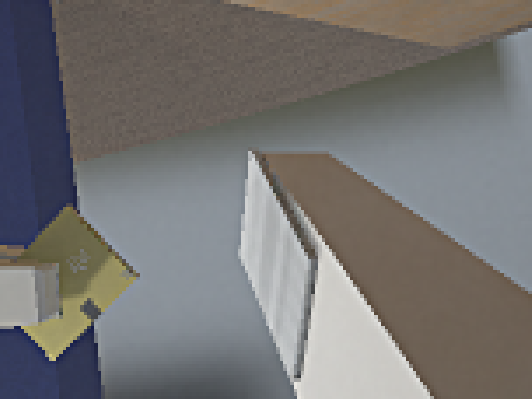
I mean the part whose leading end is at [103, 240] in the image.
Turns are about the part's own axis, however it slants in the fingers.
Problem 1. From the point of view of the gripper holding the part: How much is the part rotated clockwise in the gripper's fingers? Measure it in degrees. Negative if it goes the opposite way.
8

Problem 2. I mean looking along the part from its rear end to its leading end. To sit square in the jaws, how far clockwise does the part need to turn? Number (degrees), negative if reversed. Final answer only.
-8

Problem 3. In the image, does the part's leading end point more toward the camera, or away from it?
Toward
